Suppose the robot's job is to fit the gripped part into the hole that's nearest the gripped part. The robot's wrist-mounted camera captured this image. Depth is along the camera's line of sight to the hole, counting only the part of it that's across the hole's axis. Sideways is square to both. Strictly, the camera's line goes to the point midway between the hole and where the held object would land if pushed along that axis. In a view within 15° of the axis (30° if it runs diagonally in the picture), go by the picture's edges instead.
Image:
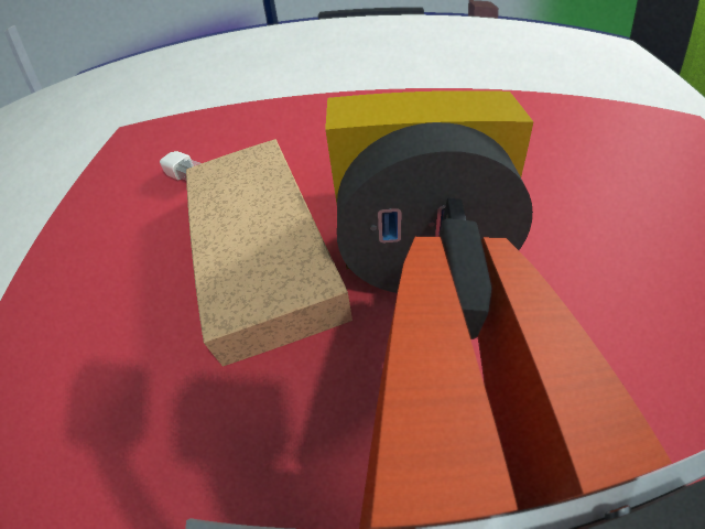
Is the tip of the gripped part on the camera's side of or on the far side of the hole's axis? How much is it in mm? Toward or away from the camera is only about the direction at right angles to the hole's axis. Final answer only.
Camera's side, 6 mm
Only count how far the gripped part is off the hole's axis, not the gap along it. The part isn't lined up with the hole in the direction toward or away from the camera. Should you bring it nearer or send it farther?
Farther
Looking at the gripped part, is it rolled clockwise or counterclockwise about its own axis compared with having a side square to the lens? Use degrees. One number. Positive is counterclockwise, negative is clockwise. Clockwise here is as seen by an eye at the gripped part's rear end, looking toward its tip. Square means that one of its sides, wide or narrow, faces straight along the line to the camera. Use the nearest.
-19
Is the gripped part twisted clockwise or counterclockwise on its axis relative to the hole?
Clockwise
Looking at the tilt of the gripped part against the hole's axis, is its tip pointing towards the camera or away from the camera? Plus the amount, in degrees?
Away, 7°
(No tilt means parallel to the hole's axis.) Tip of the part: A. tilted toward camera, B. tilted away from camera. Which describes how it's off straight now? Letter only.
B
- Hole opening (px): (447, 222)
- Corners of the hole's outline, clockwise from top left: (441, 208), (457, 207), (453, 235), (438, 236)
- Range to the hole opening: 12.6 cm
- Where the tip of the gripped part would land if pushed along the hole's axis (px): (448, 207)
